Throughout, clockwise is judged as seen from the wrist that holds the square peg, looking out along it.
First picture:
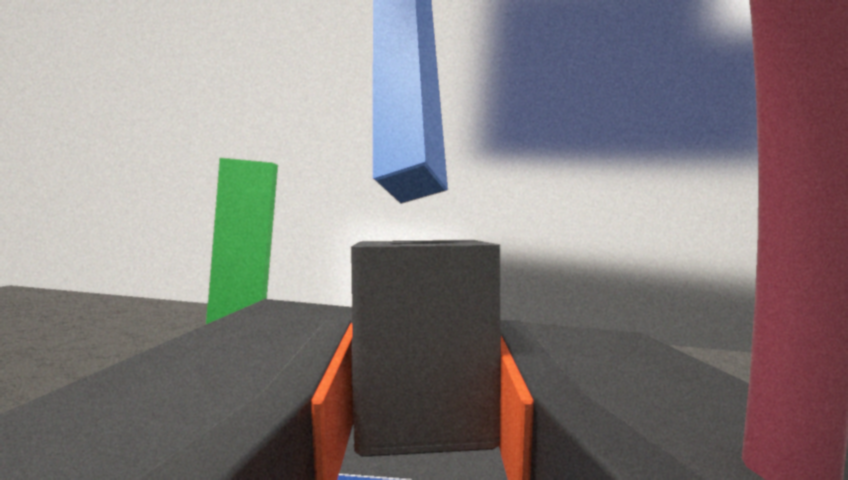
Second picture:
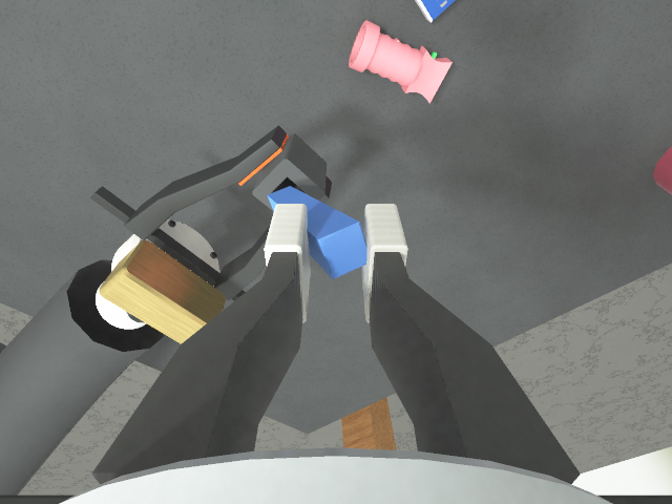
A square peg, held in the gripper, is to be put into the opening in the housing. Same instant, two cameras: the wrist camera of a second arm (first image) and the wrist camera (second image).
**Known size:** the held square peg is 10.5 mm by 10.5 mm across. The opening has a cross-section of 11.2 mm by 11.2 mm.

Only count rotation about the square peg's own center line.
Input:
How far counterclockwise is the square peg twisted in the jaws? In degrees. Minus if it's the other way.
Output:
+19
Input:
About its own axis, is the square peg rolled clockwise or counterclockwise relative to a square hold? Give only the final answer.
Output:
counterclockwise
